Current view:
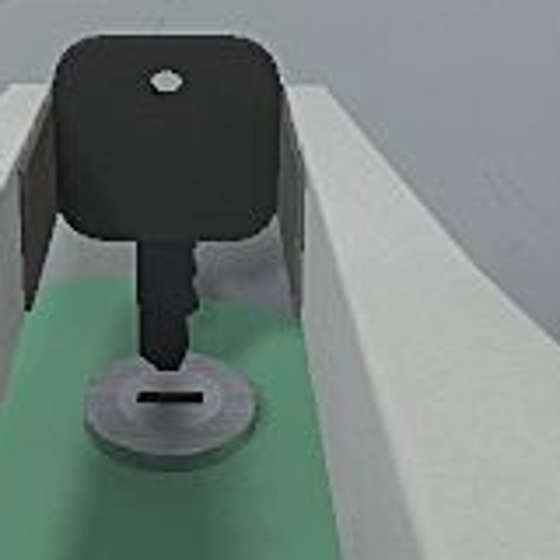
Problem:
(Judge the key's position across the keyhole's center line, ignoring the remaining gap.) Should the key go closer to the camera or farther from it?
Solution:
Closer
